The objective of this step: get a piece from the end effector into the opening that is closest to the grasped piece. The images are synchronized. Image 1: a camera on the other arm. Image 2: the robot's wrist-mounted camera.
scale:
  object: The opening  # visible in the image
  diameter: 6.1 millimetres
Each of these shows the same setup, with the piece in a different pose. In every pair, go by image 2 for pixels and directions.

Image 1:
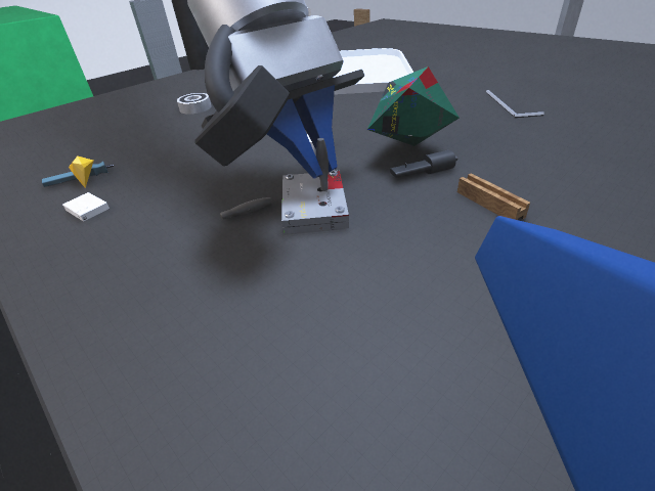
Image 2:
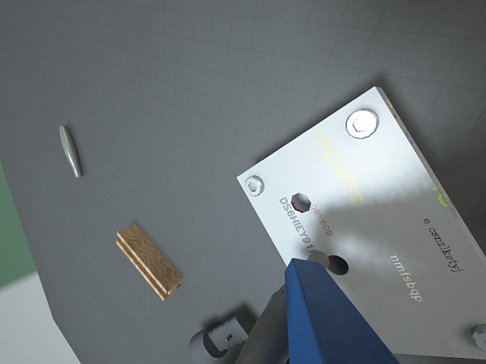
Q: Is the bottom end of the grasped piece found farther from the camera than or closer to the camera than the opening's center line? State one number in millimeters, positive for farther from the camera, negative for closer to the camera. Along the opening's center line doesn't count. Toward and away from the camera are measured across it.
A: -1

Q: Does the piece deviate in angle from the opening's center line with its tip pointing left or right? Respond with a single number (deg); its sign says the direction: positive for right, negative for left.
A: 0.0

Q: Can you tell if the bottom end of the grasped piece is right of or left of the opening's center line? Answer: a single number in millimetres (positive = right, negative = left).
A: -5
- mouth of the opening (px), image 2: (336, 265)
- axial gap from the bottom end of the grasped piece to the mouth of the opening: 2 mm

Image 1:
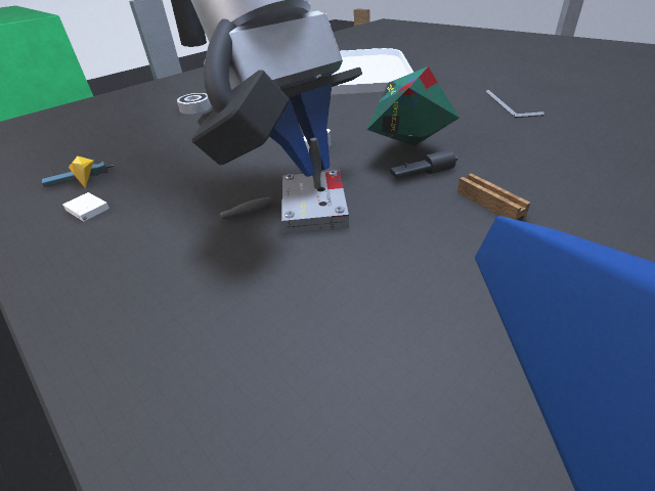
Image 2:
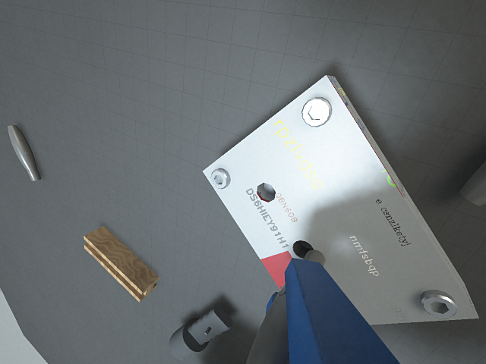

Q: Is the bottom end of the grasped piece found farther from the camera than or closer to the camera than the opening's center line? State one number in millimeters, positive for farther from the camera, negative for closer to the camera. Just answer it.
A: 0

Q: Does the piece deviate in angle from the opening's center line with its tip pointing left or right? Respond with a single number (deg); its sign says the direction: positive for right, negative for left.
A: +2.4

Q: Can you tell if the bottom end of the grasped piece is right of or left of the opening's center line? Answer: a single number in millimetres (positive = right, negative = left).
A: +4
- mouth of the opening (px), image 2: (303, 249)
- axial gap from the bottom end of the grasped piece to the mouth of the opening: 0 mm

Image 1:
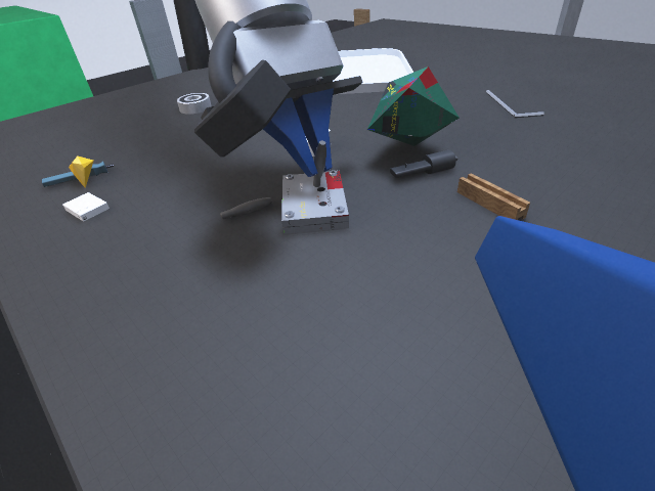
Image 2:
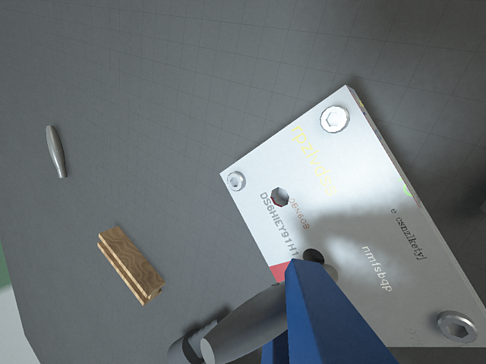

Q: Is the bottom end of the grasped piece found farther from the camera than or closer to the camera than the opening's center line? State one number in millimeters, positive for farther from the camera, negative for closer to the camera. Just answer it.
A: 0

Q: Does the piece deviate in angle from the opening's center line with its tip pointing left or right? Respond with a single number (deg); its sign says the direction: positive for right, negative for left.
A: +16.9

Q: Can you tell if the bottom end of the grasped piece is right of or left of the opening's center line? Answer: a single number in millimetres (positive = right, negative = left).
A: +5
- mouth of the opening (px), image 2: (313, 258)
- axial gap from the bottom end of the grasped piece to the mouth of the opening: 2 mm

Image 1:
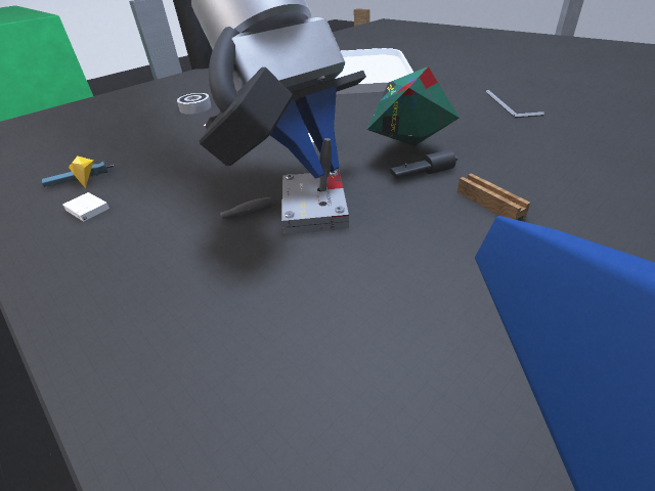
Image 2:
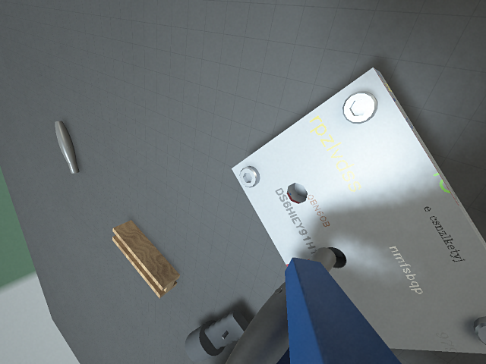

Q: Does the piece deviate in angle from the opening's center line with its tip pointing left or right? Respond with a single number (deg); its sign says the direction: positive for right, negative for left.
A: +4.4

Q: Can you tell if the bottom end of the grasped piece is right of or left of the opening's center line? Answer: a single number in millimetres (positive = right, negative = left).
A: -2
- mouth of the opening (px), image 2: (334, 257)
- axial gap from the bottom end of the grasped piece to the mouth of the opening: 1 mm

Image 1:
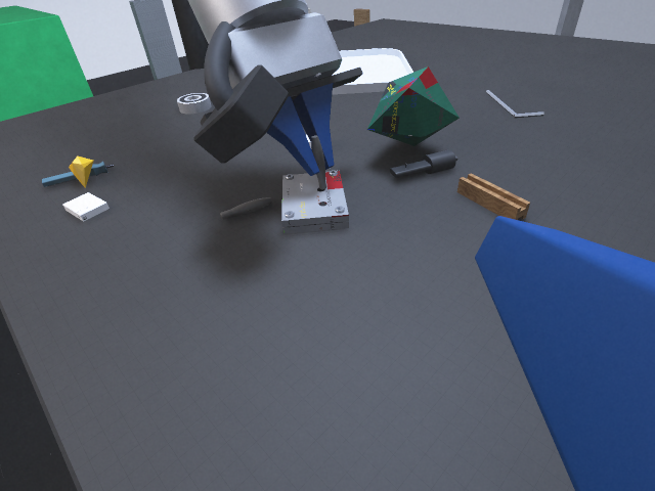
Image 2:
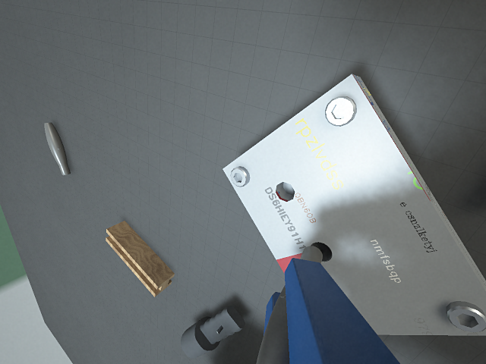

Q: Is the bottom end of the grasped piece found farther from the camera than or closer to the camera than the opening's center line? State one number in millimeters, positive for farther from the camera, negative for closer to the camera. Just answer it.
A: +1

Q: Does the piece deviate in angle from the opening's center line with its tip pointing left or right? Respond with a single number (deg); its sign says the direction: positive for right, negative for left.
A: -7.3

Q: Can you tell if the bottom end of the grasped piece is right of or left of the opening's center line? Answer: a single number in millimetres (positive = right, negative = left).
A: -2
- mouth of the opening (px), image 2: (320, 252)
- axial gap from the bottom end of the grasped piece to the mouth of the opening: 1 mm
